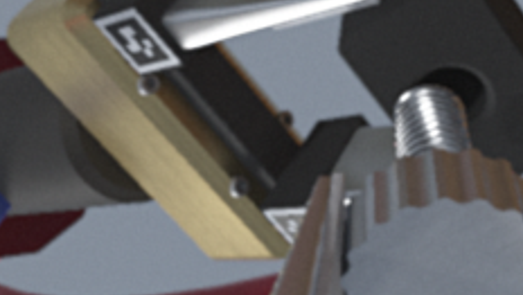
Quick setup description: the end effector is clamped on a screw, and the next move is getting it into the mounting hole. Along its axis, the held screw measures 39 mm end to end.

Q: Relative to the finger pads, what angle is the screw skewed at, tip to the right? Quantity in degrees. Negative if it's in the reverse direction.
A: -5

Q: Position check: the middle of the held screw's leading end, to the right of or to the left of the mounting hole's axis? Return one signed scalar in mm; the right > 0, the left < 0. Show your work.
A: Tip at [428, 113], mounting hole at [450, 101]
Gap along the axis ≈ 8.5 mm
Pushed straight in, it lands at [428, 85]
Its miss has a component of 22.0 px to the left
Scale that way ≈ 5.72 px/mm
Offset = 22.0 / 5.72 = 3.8 mm
Answer: -3.8

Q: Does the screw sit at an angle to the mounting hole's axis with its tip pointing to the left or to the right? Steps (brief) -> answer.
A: Tip at [428, 113]
30 mm back along its center line: [444, 236]
If it were straight, that would be at [432, 237]
The difference has a component of 12.1 px to the right
At about 7.21 px/mm, that's 12.1 / 7.21 = 1.7 mm
Its rear end leans asin(1.7 / 30) = 3° that way, so its tip points to the left
Answer: Left

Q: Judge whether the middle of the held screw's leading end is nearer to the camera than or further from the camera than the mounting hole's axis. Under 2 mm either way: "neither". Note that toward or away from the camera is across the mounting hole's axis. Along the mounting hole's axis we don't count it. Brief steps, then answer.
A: Tip at [428, 113], mounting hole at [450, 101]
Gap along the axis ≈ 8.5 mm
Pushed straight in, it lands at [428, 85]
Its miss has a component of 17.2 px nearer to the camera
Scale that way ≈ 4.8 px/mm
Offset = 17.2 / 4.8 = 3.6 mm
Answer: Nearer

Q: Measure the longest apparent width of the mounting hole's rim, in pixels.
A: 74

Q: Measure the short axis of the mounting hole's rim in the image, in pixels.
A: 61

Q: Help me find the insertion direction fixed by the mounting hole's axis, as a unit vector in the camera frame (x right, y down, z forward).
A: [0.02, -0.45, 0.89]

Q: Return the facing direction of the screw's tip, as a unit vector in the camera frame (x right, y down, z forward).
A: [-0.03, -0.44, 0.90]
